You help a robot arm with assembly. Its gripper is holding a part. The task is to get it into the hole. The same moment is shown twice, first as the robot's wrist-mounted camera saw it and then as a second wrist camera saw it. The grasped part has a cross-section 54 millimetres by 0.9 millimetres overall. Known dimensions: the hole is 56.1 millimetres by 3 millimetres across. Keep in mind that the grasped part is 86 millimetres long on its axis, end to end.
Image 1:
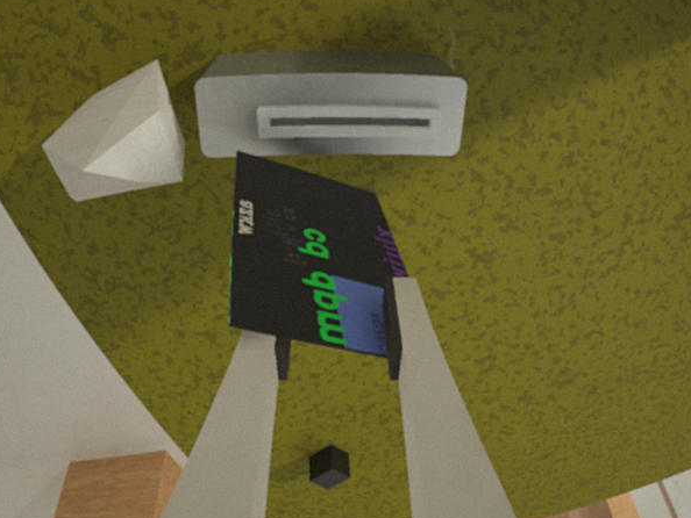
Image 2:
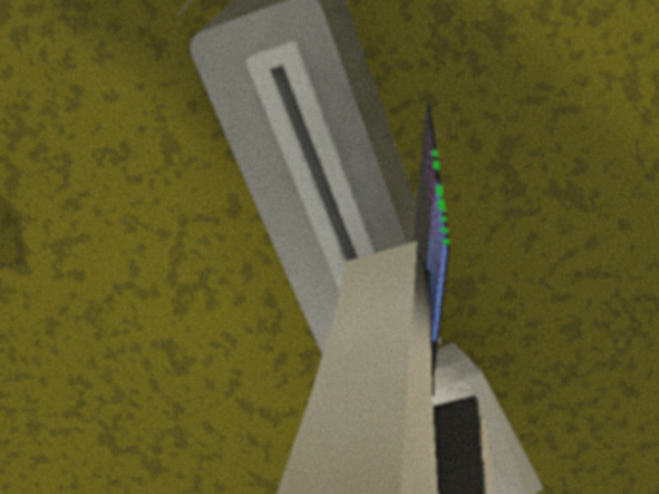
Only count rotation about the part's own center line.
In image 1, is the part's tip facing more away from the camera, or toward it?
away

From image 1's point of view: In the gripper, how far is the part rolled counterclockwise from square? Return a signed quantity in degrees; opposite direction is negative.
-24

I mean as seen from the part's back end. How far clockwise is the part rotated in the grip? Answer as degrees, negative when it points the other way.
24

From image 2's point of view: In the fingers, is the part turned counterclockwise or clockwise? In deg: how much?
24° clockwise

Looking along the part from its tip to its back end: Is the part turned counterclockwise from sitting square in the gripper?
yes
